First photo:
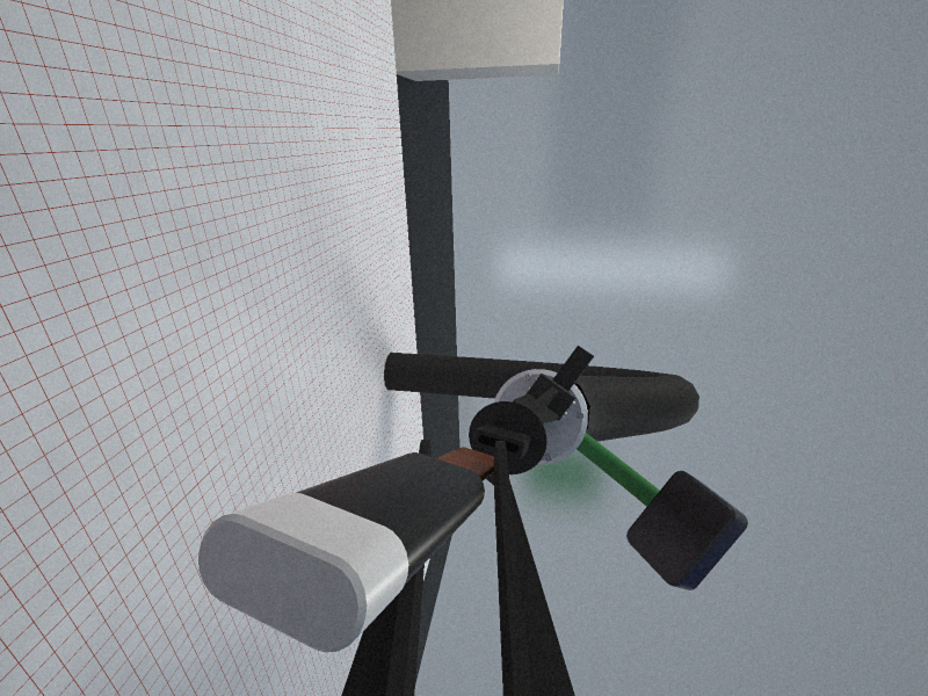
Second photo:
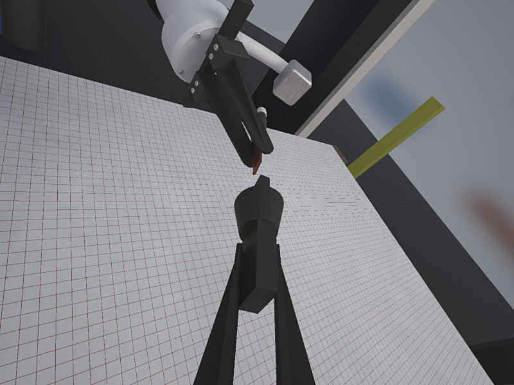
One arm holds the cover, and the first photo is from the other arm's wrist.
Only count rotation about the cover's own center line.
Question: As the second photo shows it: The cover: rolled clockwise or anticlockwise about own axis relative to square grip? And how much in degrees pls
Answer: 23 degrees clockwise
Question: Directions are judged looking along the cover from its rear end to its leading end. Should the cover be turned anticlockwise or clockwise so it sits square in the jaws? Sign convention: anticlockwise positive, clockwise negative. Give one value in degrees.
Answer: 23
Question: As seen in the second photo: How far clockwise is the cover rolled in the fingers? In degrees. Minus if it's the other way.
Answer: 23
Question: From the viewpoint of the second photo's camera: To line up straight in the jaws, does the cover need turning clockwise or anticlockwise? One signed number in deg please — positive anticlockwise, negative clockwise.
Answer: 23
